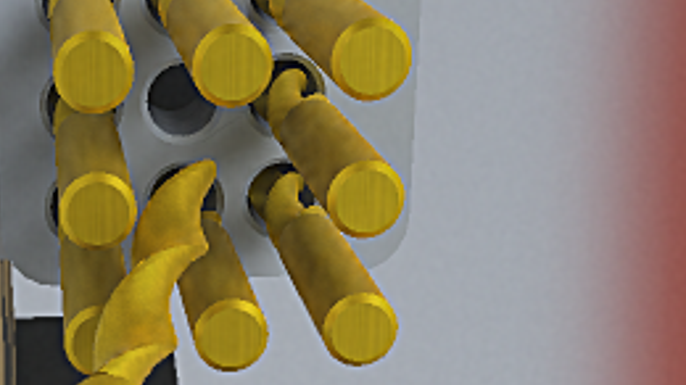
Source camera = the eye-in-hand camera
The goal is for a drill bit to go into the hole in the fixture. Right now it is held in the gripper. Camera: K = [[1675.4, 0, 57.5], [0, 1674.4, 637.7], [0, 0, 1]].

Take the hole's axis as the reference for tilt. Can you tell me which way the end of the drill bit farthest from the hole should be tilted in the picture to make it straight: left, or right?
Right

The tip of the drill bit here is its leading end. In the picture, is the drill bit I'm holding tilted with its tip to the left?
No

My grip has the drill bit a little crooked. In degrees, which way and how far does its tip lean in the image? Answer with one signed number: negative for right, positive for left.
-13°

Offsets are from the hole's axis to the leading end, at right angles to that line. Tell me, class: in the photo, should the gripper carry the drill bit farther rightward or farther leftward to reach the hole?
It should carry it farther rightward.

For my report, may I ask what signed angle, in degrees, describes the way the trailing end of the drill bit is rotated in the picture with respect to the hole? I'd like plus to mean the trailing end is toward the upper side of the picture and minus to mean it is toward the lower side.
-13°

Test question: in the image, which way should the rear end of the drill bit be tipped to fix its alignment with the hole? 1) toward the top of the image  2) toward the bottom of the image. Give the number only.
1

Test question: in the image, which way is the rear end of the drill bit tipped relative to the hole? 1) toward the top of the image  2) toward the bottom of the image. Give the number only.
2

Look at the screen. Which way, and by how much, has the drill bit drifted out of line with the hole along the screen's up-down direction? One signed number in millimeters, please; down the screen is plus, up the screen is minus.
+1.3 mm

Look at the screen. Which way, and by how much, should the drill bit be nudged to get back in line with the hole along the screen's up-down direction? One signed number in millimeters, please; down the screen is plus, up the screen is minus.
-1.3 mm

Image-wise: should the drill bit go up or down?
Up
